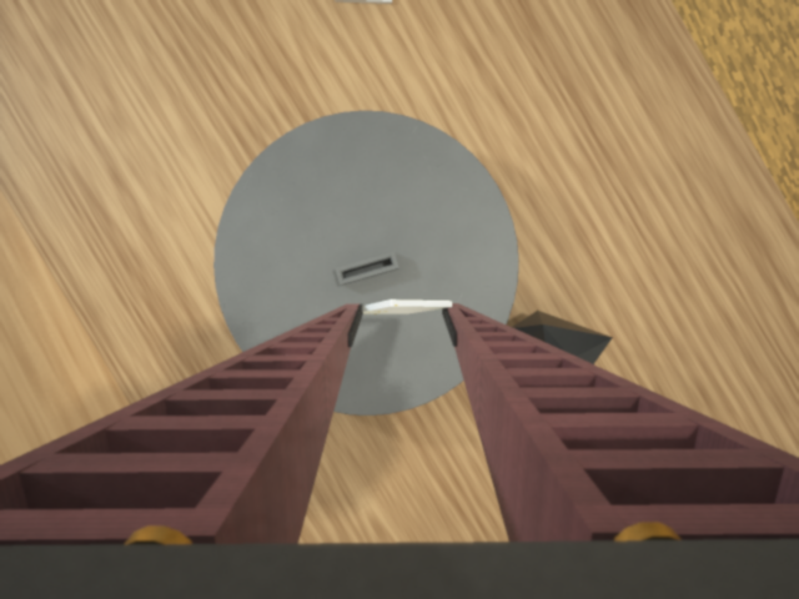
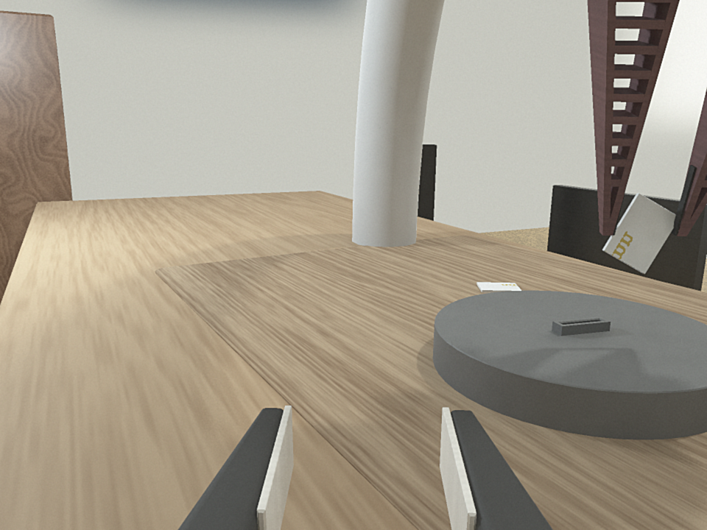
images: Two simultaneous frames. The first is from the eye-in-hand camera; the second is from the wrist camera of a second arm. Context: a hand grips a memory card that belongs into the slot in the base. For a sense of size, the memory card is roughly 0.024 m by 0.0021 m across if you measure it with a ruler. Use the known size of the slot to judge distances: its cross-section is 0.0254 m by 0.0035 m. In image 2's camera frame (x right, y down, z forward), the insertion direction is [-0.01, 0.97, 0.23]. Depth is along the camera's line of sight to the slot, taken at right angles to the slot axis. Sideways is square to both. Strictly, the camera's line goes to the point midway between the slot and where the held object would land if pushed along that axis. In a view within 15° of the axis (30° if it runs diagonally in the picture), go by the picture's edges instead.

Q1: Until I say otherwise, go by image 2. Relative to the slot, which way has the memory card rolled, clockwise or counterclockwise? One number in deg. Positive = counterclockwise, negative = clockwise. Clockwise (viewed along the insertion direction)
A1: -16
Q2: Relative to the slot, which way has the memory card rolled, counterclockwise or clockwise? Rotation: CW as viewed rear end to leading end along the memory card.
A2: Clockwise
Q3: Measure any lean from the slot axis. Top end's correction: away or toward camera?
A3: toward
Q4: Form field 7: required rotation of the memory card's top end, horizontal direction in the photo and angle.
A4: Left, 23°
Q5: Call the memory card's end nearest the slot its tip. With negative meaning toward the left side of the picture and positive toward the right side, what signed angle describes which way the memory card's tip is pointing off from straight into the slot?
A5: -23°
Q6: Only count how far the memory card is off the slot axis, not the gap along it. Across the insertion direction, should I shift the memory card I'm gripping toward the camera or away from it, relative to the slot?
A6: I should shift it away from the camera.
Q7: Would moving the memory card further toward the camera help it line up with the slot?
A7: No
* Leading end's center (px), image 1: [381, 311]
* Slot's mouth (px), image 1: [367, 268]
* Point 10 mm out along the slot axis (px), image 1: [365, 266]
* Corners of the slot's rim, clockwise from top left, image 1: [341, 271], [390, 257], [392, 264], [343, 278]
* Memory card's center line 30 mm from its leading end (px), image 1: [419, 304]
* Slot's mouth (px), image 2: [581, 321]
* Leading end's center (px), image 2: [623, 262]
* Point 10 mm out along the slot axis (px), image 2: [583, 303]
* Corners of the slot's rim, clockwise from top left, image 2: [559, 322], [599, 318], [603, 320], [563, 324]
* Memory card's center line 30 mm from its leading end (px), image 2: [656, 208]
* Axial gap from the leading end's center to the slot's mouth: 37.7 mm
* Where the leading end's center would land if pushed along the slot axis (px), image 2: [614, 334]
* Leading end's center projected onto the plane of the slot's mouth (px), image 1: [385, 308]
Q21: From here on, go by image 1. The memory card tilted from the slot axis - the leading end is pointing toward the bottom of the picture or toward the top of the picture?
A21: Down
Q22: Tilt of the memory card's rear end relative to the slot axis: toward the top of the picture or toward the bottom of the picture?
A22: Up
